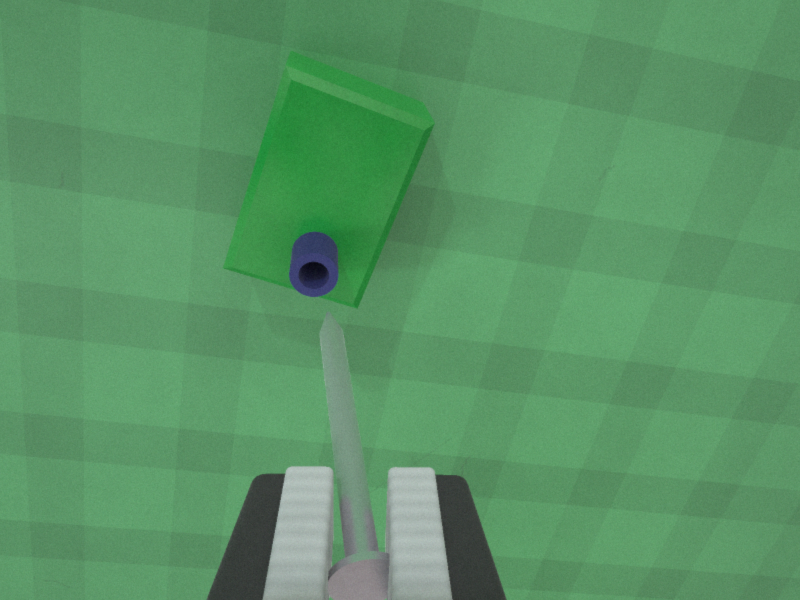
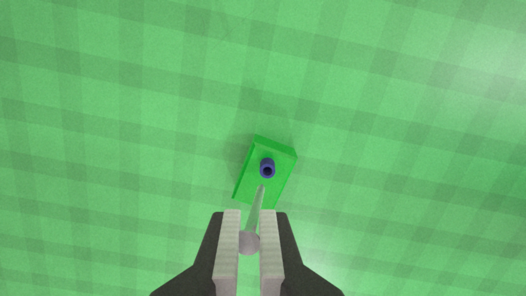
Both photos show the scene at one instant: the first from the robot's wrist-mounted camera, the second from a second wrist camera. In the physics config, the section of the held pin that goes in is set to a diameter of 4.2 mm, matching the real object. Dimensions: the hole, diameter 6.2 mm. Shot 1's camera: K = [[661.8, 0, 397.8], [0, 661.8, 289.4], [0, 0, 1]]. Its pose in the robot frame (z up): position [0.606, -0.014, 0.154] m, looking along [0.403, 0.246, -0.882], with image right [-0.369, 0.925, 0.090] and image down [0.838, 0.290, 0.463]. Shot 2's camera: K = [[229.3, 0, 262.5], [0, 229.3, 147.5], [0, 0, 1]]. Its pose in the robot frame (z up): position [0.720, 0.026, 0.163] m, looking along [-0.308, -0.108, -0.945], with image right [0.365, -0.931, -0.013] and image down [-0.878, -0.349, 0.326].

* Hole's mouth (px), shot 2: [267, 171]
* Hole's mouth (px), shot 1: [313, 275]
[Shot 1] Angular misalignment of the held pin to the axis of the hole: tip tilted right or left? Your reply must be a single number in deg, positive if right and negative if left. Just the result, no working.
-5
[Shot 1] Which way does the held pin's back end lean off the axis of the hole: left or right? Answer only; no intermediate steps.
Right
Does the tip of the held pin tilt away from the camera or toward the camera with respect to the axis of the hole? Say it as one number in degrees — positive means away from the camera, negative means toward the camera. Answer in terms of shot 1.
-6
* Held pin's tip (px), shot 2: [262, 184]
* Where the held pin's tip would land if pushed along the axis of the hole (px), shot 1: [328, 273]
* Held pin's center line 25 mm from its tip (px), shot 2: [256, 204]
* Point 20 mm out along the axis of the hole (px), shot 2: [267, 186]
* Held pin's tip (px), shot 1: [328, 312]
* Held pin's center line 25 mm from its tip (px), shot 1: [341, 409]
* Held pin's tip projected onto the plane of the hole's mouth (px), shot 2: [262, 171]
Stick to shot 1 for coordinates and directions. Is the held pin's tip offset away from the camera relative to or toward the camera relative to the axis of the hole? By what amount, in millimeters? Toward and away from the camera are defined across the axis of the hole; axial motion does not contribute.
1 mm toward
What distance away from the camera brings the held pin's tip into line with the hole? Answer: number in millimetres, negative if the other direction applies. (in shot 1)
+1
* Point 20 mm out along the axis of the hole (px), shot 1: [311, 325]
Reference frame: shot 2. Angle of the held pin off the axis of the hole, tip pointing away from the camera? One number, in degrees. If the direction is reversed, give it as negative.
+7
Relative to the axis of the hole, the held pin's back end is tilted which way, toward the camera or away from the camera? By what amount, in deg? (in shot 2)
7 degrees toward
